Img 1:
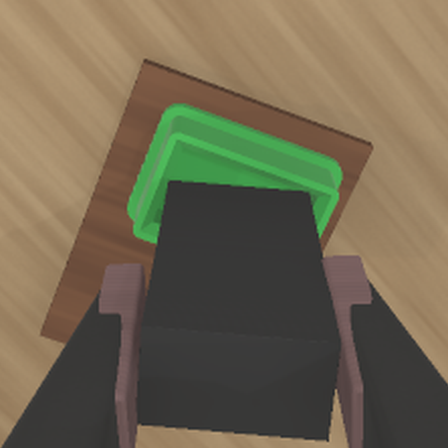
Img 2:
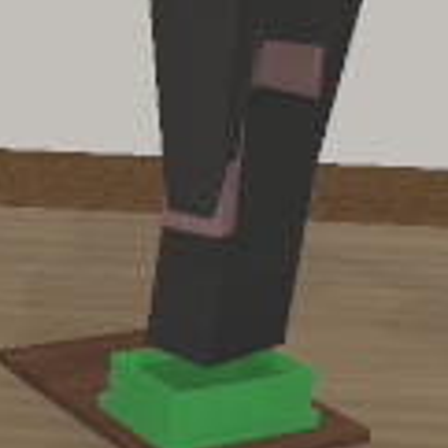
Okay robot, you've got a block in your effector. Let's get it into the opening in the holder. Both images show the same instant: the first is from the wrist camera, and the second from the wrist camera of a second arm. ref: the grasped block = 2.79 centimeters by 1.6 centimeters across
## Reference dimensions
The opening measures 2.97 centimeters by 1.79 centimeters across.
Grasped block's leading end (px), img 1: (235, 222)
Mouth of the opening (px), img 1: (235, 213)
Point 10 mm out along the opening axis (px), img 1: (236, 237)
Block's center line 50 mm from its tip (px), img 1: (236, 371)
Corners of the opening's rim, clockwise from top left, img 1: (182, 151), (319, 200), (285, 273), (151, 226)
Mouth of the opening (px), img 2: (212, 362)
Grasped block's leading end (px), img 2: (215, 344)
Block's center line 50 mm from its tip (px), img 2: (253, 112)
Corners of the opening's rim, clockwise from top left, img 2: (130, 357), (241, 340), (295, 368), (180, 387)
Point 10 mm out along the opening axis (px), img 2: (217, 318)
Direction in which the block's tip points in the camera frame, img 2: [-0.08, 0.95, 0.32]
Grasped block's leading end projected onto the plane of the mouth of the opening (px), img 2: (213, 363)
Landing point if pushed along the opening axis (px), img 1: (234, 212)
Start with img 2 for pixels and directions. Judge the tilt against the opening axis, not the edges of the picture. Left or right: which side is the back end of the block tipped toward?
Right
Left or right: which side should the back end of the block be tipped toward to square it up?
Left
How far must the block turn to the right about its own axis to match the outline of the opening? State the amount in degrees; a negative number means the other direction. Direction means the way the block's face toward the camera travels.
-17
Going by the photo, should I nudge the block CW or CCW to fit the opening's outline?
Nudge it 17° CW.
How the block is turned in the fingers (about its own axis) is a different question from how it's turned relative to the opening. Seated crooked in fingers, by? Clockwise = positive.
+7°
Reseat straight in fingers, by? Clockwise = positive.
-7°
